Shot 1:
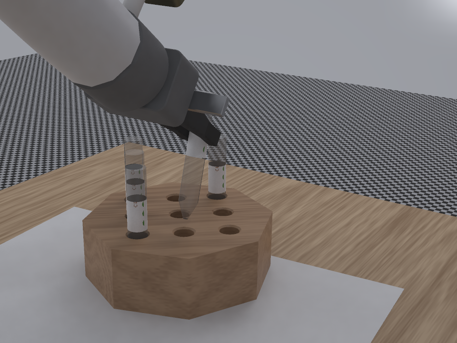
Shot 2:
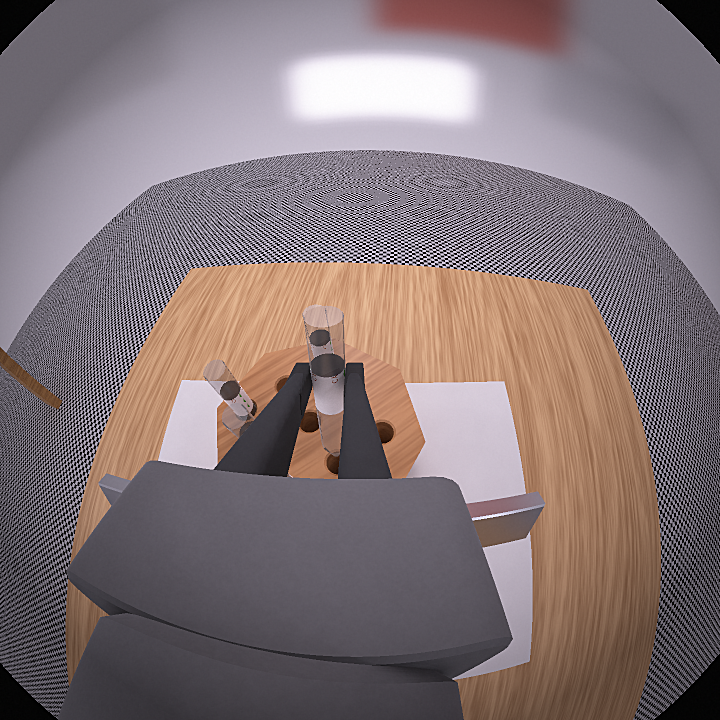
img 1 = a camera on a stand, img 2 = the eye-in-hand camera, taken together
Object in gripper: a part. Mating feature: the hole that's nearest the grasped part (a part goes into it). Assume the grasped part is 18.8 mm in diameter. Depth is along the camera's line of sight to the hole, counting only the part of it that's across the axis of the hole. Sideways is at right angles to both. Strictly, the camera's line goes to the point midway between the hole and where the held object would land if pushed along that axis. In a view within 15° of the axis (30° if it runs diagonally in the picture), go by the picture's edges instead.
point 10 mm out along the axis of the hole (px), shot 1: [183, 222]
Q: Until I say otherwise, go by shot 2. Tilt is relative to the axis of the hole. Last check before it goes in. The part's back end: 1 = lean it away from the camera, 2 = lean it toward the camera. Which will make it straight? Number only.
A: 2
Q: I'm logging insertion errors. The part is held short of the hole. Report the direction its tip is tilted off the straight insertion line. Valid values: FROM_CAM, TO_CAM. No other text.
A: TO_CAM
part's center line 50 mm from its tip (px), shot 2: [332, 413]
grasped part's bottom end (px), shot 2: [336, 454]
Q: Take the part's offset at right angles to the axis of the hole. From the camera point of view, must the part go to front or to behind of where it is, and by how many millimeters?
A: To front, 3.1 mm
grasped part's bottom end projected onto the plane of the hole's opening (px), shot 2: [337, 458]
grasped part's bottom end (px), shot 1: [185, 218]
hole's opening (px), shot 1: [184, 231]
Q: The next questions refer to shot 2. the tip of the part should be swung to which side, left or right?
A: right
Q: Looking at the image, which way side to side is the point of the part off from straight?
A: Left
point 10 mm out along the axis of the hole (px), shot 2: [336, 458]
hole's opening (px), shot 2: [338, 462]
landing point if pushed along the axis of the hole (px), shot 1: [185, 230]
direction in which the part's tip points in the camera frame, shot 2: [0.00, 0.76, 0.65]
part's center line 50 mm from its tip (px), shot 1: [193, 167]
